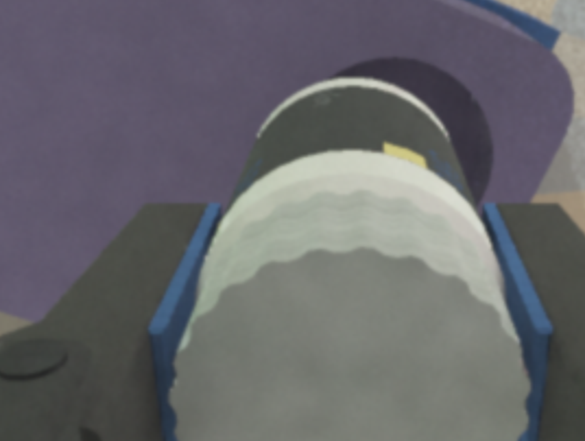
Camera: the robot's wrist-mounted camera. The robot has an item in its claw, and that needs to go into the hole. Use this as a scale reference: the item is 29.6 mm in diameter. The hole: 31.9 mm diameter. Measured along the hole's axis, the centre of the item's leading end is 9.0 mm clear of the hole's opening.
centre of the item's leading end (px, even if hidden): [352, 178]
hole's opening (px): [390, 162]
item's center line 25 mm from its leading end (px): [351, 250]
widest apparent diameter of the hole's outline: 207 px
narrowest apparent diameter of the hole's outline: 196 px
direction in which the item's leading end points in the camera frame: [0.00, -0.42, 0.91]
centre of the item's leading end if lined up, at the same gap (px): [394, 181]
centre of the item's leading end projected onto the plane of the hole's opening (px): [351, 159]
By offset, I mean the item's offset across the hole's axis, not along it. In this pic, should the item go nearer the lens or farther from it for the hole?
Farther
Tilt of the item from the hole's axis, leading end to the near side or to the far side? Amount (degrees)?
0°
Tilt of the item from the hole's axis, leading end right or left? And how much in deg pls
2° right
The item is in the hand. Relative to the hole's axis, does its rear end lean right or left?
left
